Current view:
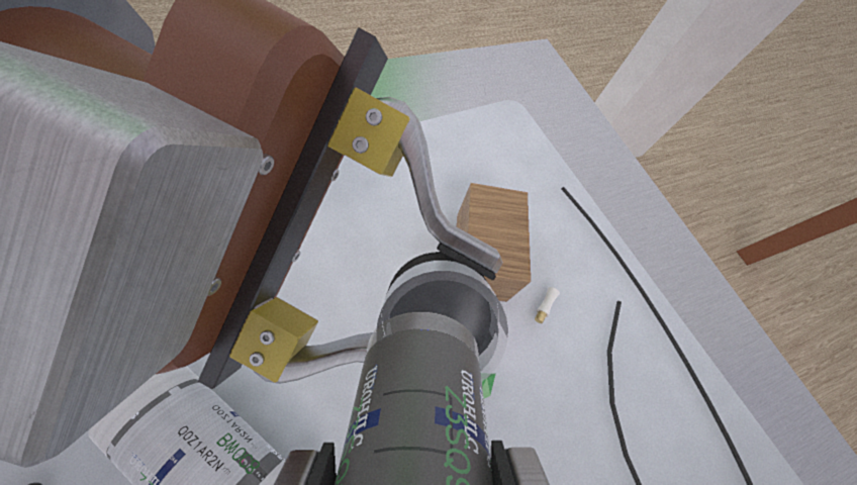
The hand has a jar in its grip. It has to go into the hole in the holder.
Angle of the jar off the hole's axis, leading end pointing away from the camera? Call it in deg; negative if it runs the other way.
-21.4
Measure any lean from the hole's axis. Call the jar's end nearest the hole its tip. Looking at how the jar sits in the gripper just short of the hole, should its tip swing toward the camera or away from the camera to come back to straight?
Its tip should swing 21.4° away from the camera.
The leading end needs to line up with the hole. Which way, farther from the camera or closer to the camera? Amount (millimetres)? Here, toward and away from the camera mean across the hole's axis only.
Closer, 0.8 mm
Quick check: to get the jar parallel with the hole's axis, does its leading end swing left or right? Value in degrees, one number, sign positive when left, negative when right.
3.5
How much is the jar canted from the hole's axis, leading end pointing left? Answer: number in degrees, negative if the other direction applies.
-3.5
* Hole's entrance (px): (442, 334)
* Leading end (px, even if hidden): (423, 346)
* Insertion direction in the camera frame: [-0.01, -0.17, 0.99]
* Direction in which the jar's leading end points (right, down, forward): [0.03, -0.52, 0.86]
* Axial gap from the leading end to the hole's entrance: 4.1 mm
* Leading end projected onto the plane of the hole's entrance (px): (423, 338)
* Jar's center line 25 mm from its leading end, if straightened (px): (422, 416)
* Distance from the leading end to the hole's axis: 4.9 mm
